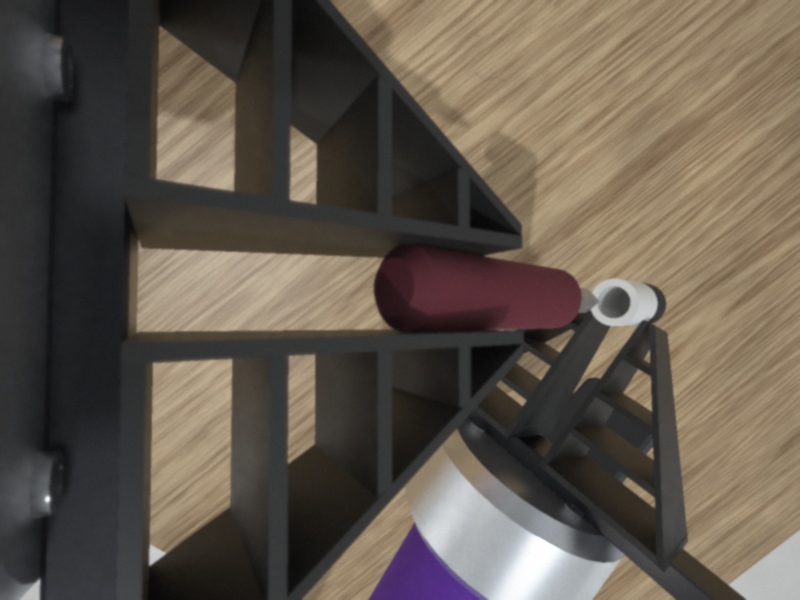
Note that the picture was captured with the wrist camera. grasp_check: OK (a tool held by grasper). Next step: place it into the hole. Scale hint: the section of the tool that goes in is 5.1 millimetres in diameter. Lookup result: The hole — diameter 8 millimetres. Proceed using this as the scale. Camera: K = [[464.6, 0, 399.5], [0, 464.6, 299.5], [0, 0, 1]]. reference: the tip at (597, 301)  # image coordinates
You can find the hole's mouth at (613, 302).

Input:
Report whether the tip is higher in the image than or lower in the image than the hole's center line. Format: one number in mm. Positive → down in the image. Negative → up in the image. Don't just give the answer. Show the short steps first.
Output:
Tip at (597, 301), hole at (613, 302)
Gap along the axis ≈ 15.8 mm
Pushed straight in, it lands at (623, 302)
Its miss has a component of 0.1 px down in the image
Scale that way ≈ 4.07 px/mm
Offset = 0.1 / 4.07 = 0.0 mm
Final answer: 0.0
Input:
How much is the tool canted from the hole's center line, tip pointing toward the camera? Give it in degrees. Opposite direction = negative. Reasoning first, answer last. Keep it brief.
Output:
Tip at (597, 301)
50 mm back along its center line: (457, 291)
If it were straight, that would be at (457, 293)
The difference has a component of 0.2 px away from the camera
At about 5.55 px/mm, that's 0.2 / 5.55 = 0.0 mm
Its rear end leans asin(0.0 / 50) = 0° that way
Final answer: 0
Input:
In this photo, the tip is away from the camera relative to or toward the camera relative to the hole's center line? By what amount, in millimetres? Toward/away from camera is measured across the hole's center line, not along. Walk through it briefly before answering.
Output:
Tip at (597, 301), hole at (613, 302)
Gap along the axis ≈ 15.8 mm
Pushed straight in, it lands at (623, 302)
Its miss has a component of 9.6 px toward the camera
Scale that way ≈ 4.23 px/mm
Offset = 9.6 / 4.23 = 2.3 mm
Final answer: 2.3 mm toward
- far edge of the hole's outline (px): (597, 301)
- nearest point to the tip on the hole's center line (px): (587, 300)
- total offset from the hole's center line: 2.3 mm
